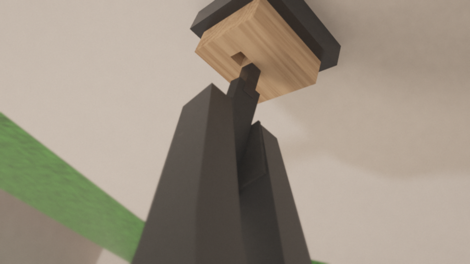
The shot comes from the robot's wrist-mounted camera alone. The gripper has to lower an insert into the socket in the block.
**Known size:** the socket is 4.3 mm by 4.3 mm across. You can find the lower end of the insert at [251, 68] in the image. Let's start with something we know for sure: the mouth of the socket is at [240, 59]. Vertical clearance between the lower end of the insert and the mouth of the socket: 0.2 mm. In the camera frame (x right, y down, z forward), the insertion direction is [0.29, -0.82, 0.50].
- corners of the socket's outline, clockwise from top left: [230, 56], [240, 51], [251, 61], [240, 66]
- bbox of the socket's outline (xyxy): [230, 51, 251, 66]
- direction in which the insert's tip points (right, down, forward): [0.26, -0.83, 0.49]
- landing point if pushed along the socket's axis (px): [252, 67]

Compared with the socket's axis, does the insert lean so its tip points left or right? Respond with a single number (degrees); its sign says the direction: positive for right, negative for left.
-2

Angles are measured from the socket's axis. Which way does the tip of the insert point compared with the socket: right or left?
Left

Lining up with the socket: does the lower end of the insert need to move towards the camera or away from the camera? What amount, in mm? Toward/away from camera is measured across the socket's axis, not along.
towards, 1.6 mm
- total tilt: 2°
